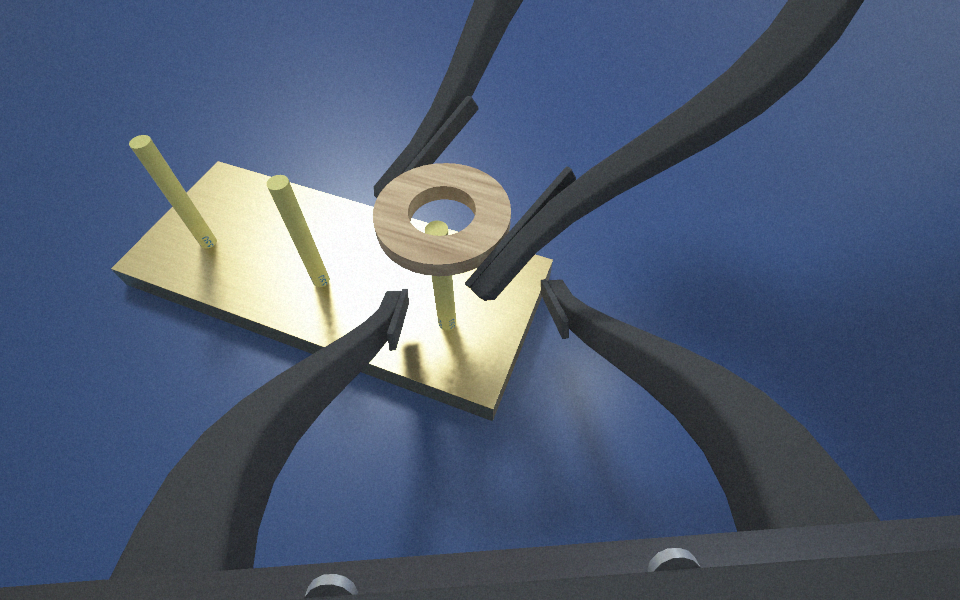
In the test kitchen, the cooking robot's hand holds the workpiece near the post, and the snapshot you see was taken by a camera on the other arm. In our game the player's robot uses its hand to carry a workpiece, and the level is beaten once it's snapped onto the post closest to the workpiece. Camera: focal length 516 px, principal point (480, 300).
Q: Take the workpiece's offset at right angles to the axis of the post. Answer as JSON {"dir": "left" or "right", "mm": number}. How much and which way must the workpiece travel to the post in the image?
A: {"dir": "left", "mm": 2.0}
